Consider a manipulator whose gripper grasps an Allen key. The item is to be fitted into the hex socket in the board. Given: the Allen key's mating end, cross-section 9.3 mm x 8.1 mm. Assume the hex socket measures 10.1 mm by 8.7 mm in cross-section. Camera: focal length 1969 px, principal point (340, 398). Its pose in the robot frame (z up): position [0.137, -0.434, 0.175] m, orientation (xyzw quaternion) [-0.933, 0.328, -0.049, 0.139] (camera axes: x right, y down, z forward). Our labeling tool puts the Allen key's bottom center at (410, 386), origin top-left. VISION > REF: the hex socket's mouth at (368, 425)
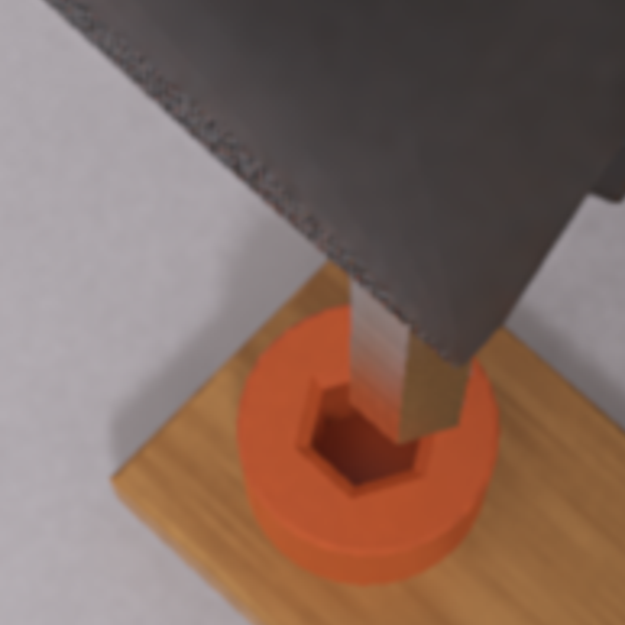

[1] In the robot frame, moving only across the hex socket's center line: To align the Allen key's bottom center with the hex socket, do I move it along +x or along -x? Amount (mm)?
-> -x, 1.2 mm
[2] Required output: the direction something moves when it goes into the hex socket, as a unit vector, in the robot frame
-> [0.00, 0.00, -1.00]
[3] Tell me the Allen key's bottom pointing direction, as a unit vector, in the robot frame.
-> [0.01, 0.01, -1.00]
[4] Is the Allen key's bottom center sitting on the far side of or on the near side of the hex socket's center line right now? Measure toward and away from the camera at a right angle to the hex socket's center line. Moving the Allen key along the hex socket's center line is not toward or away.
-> near side
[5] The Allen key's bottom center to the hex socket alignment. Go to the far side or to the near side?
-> far side
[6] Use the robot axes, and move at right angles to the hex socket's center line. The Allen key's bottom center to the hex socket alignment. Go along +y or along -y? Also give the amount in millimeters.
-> +y, 3.1 mm
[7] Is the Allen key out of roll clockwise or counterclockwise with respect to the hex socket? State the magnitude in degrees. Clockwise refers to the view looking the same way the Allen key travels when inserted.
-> 0 degrees
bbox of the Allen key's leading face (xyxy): [359, 337, 461, 436]
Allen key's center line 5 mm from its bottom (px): (413, 365)
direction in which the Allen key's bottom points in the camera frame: [0.00, 0.28, 0.96]
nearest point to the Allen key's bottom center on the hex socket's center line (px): (371, 364)
